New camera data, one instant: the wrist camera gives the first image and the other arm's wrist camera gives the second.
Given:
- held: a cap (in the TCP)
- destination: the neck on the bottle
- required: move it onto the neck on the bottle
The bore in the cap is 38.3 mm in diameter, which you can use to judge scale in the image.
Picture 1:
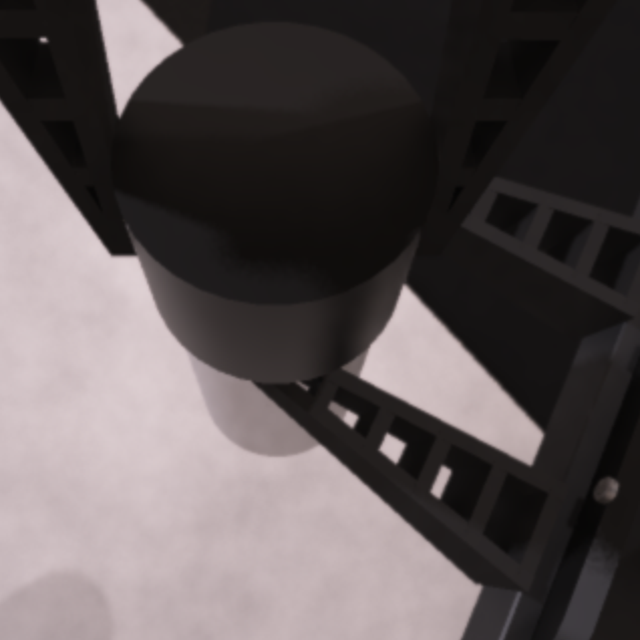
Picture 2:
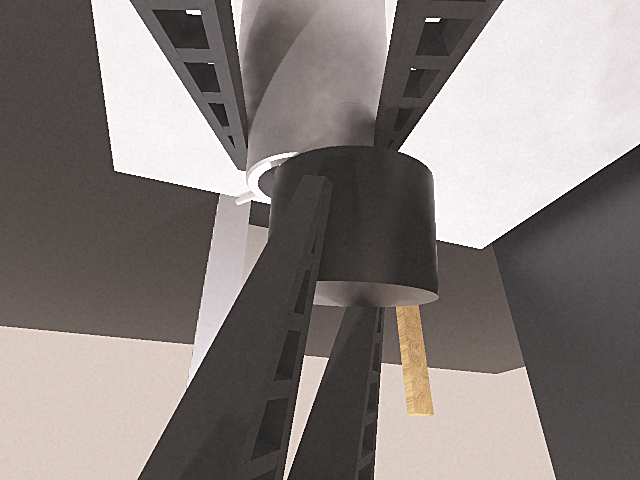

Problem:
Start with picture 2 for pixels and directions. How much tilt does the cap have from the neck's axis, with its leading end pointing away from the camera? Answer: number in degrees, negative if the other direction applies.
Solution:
-1

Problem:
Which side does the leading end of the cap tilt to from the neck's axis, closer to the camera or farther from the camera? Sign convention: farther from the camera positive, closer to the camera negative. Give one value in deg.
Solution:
-1
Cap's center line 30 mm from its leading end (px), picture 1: (275, 157)
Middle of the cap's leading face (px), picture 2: (351, 185)

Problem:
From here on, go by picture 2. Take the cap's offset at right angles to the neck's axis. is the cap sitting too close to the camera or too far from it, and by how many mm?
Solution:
too close to the camera, 5 mm

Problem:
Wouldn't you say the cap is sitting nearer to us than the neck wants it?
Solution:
Yes
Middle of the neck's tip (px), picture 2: (310, 187)

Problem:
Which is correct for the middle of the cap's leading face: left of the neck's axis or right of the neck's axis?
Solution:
Right

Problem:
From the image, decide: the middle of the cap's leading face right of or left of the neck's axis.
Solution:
Right
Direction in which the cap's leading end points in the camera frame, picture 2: [0.05, -0.96, 0.28]
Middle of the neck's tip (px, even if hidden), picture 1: (277, 202)
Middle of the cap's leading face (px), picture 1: (276, 264)
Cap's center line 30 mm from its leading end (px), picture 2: (349, 294)
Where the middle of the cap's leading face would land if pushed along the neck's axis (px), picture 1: (276, 268)
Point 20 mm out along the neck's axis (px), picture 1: (277, 134)

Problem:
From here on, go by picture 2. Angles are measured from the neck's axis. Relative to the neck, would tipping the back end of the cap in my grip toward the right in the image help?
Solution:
Yes

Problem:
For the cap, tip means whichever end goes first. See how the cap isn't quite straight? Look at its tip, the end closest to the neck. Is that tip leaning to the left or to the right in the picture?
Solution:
Right
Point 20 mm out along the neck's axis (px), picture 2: (308, 253)
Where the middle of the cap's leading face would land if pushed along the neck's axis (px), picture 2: (351, 179)
